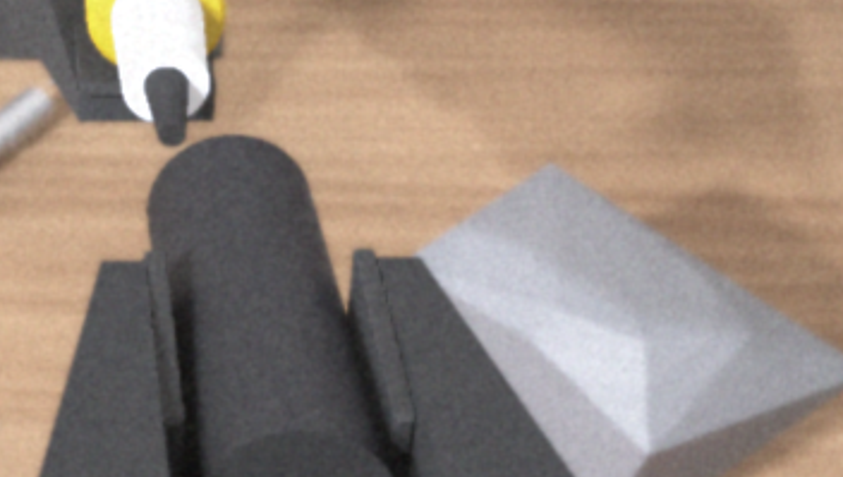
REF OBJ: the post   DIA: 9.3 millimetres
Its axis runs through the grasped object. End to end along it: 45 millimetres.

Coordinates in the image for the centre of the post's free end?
(172, 135)

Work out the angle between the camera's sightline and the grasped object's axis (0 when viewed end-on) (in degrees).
28°

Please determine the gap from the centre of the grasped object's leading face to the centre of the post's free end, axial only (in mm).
19.1 mm

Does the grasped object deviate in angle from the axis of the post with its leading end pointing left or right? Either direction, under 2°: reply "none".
none

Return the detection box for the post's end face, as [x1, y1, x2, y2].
[157, 123, 186, 147]

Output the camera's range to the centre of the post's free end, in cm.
19.3 cm

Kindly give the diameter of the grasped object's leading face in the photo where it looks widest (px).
166 px

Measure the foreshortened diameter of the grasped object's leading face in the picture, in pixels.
145 px

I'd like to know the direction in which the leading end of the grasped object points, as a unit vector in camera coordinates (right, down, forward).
[-0.07, -0.47, 0.88]

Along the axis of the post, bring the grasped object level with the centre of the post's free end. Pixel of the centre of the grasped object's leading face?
(210, 92)

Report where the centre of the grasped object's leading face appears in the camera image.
(229, 207)

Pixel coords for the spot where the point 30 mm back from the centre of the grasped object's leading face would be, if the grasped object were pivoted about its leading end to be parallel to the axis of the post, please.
(265, 437)

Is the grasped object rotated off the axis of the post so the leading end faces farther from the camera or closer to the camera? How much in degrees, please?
farther, 6°

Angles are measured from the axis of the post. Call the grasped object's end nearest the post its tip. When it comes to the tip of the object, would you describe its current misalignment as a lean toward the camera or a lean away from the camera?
Away

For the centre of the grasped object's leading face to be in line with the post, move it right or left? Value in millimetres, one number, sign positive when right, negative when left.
-4.1

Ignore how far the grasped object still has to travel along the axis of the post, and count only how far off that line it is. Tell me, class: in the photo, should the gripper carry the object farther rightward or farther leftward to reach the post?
It should carry it farther leftward.

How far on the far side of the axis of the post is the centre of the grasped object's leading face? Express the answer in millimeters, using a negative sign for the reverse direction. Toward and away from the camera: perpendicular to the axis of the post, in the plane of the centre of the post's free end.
-4.1

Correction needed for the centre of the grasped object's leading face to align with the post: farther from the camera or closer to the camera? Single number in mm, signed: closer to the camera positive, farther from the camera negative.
-4.1
